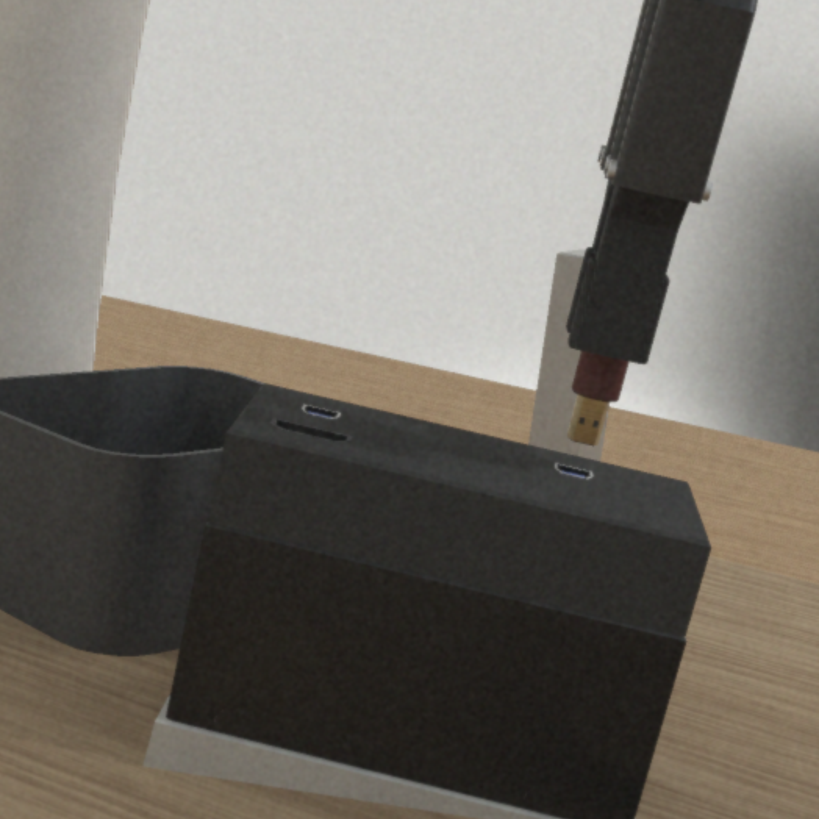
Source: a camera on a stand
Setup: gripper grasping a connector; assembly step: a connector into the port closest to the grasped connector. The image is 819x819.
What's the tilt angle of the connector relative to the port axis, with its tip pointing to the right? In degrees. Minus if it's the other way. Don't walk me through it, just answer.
0.0
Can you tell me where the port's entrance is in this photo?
(573, 471)
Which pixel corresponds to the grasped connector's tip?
(582, 440)
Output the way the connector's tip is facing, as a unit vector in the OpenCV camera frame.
[-0.20, 0.94, 0.28]
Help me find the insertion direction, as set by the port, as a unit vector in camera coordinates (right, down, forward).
[-0.20, 0.94, 0.28]
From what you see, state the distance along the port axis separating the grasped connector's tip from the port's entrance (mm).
8.4 mm
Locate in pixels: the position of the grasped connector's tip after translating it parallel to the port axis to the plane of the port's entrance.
(574, 472)
